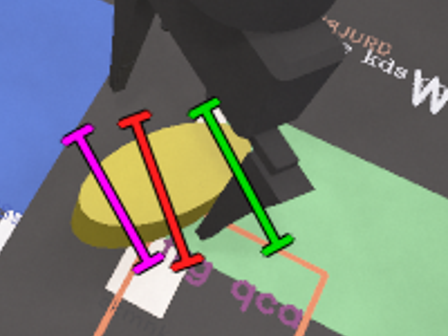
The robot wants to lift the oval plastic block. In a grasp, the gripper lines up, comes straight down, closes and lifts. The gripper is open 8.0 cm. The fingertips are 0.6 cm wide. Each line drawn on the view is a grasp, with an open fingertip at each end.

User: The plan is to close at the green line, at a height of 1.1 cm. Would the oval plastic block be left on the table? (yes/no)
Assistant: yes
